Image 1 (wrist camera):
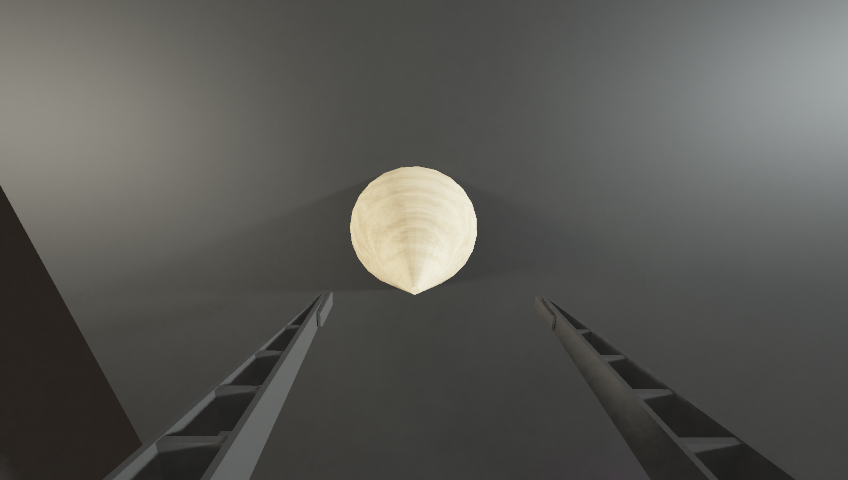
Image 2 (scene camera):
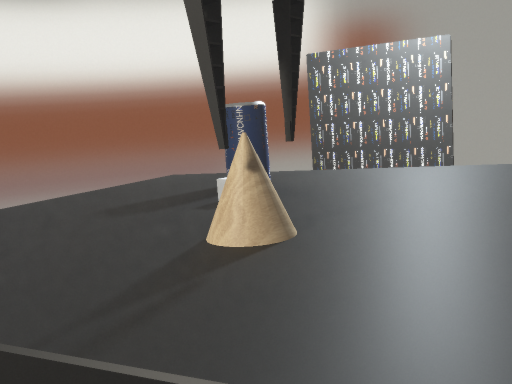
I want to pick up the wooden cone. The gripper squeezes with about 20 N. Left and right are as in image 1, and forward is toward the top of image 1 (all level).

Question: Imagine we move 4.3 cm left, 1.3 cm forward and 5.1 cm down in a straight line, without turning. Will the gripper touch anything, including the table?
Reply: Yes.
